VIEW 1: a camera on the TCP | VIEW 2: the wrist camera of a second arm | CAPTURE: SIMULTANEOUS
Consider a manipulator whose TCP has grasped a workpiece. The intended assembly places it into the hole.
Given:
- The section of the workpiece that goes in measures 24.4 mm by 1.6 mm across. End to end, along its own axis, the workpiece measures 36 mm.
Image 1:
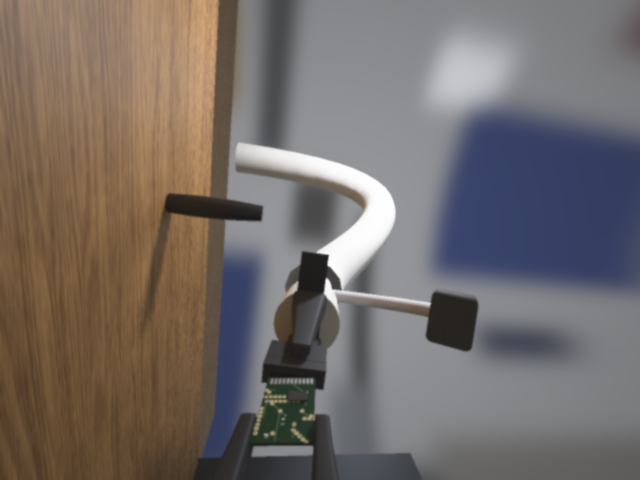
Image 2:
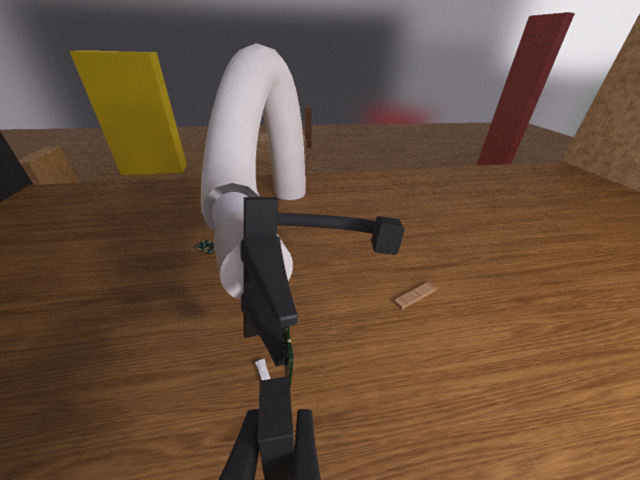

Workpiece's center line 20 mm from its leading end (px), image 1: [287, 411]
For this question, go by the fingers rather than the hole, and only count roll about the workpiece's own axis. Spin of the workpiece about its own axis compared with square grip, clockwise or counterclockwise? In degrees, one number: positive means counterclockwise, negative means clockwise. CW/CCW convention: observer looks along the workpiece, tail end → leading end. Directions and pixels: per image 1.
0
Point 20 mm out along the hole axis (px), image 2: [276, 367]
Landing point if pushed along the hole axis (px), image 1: [294, 367]
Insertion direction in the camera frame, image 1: [0.02, -0.21, 0.98]
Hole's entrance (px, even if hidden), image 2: [277, 404]
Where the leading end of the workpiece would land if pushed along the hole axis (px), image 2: [291, 402]
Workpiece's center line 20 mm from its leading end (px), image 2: [286, 350]
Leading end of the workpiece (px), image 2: [289, 383]
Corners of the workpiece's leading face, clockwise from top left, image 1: [268, 378], [315, 378], [315, 380], [268, 380]
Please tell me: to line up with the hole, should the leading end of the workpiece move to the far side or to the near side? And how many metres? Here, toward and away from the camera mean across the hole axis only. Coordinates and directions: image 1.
0.006 m to the far side
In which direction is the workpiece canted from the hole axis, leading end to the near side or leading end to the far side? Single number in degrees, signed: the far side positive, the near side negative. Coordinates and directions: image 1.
-1
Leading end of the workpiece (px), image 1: [292, 379]
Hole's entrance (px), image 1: [293, 376]
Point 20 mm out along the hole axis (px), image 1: [288, 405]
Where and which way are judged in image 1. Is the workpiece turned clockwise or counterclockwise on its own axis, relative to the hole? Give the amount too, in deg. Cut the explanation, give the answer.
7° counterclockwise
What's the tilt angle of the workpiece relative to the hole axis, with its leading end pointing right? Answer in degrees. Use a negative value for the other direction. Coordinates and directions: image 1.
-2
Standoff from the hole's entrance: 0.010 m
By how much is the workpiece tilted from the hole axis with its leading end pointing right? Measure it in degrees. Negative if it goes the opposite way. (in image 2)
1
